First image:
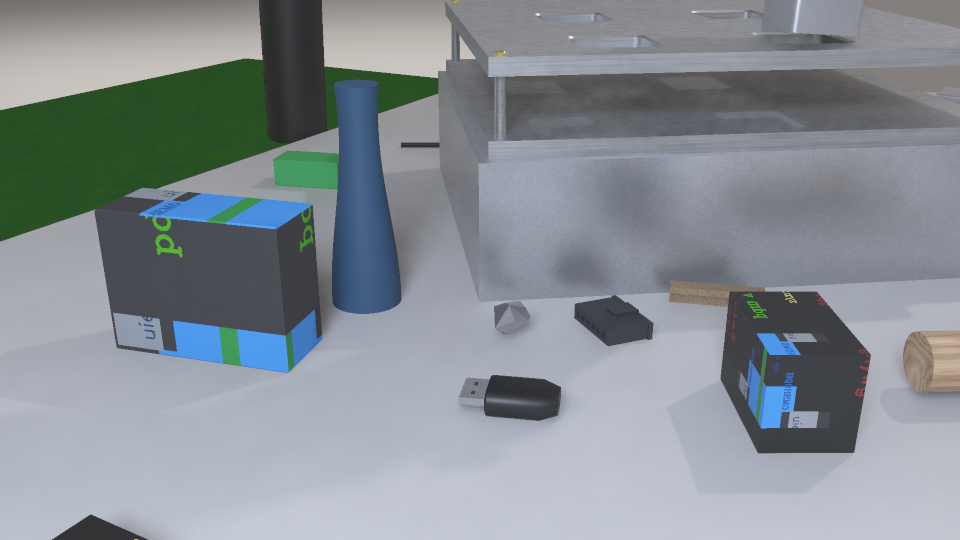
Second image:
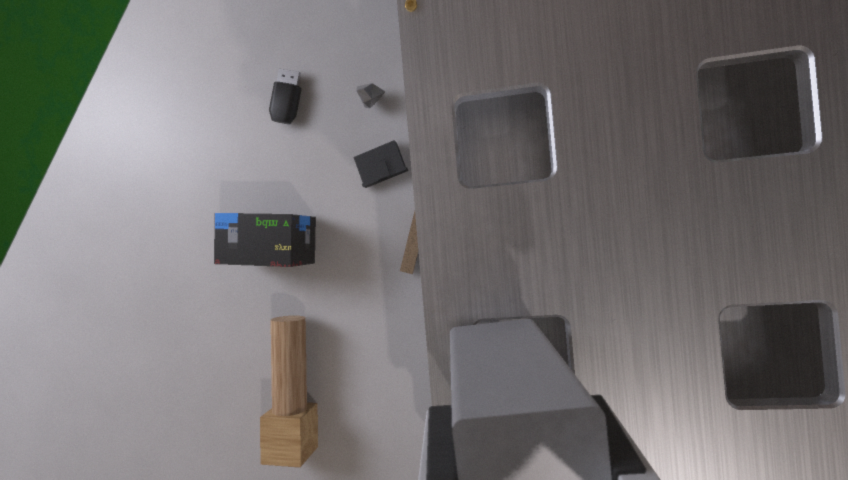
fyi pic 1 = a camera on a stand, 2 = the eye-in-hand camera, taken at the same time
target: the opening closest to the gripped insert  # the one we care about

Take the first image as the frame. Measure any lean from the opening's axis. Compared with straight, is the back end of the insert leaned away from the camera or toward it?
Away from the camera

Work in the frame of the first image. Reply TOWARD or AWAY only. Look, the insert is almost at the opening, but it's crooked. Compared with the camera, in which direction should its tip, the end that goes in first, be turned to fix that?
AWAY

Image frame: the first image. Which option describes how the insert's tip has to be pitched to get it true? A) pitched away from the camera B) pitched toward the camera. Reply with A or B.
A

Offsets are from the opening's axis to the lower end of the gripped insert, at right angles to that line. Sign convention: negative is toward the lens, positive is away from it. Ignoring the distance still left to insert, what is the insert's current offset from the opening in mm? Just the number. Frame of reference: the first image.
-9.4

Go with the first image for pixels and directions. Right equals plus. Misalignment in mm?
2.8 mm

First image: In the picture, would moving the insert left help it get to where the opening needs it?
Yes

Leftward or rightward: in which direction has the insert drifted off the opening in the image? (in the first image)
Rightward
